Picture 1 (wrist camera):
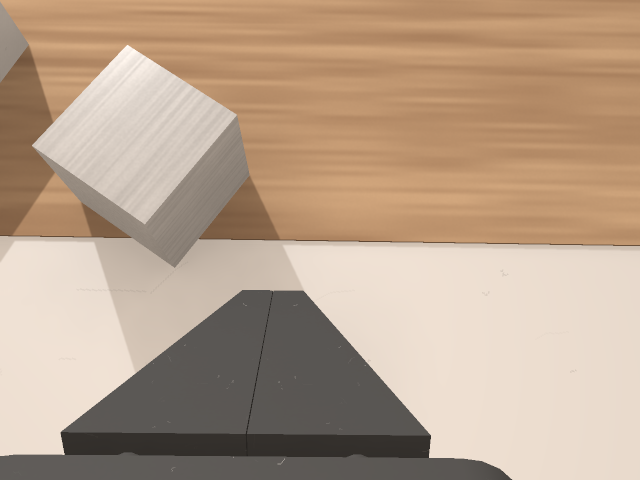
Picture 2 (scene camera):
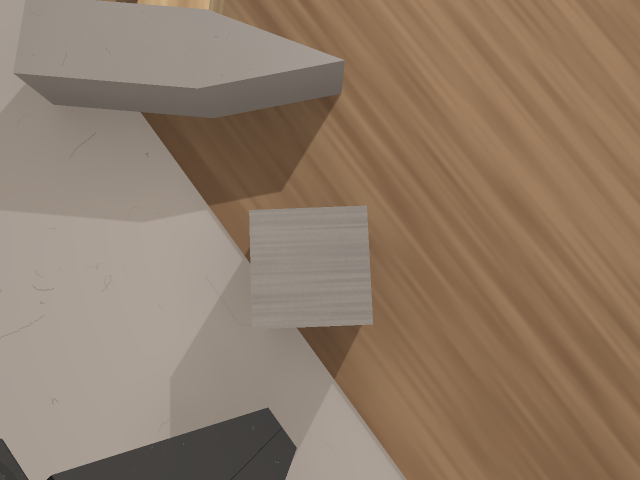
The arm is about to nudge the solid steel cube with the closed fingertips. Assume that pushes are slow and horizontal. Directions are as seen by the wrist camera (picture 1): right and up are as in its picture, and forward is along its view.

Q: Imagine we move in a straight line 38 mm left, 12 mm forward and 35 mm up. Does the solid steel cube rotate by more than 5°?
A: Yes.
